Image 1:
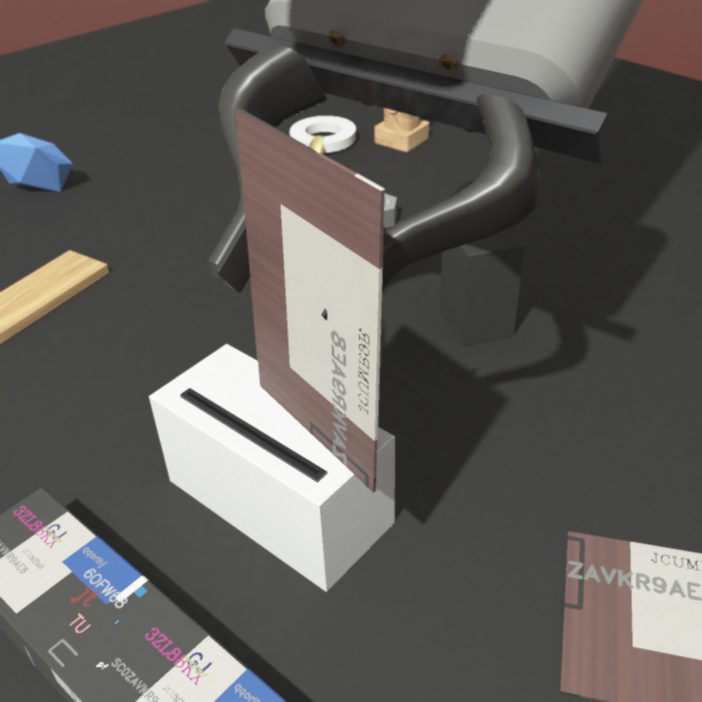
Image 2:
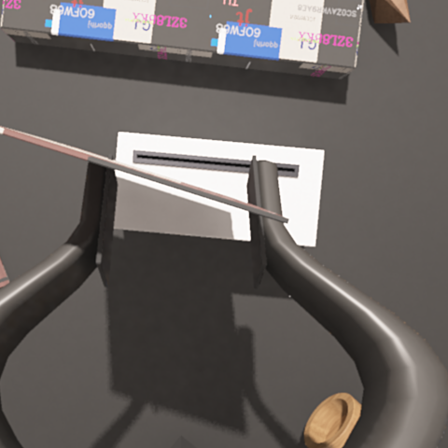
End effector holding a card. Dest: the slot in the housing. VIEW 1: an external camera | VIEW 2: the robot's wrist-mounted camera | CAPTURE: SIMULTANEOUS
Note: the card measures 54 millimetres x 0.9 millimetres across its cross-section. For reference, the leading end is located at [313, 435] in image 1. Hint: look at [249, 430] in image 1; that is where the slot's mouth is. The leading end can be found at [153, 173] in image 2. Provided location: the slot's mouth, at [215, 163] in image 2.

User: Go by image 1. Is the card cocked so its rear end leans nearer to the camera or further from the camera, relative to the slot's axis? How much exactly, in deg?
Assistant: Further, 1°
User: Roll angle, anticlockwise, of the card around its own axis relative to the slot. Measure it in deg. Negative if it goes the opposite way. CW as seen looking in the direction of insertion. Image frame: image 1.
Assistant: -12
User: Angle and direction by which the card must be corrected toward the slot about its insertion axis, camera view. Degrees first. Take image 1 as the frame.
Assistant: 12° counterclockwise
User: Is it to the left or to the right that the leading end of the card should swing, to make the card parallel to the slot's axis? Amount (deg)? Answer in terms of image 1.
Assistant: Right, 2°
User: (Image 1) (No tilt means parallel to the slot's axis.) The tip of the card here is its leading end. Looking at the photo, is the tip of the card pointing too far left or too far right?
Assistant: It's pointing too far left.
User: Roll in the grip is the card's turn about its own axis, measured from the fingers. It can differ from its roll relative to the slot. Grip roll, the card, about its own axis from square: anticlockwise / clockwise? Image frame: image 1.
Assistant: Clockwise
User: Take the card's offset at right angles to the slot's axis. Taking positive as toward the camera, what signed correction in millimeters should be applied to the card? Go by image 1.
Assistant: -12 mm
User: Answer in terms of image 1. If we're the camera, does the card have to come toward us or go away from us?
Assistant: away from us
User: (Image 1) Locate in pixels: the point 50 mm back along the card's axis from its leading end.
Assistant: [307, 285]
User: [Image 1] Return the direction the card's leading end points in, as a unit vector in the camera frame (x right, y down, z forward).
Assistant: [0.00, 0.79, 0.61]
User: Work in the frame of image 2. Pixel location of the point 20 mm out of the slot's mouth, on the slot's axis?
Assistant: [221, 158]
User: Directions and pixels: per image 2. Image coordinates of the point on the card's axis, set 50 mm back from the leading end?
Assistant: [140, 171]
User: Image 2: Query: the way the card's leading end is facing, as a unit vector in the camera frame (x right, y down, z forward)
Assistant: [0.02, -0.05, 1.00]
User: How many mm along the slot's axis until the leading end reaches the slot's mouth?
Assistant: 6 mm
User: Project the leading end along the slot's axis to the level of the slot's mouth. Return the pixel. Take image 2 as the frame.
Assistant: [154, 174]
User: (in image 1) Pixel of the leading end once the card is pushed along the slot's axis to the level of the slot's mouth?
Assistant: [314, 450]
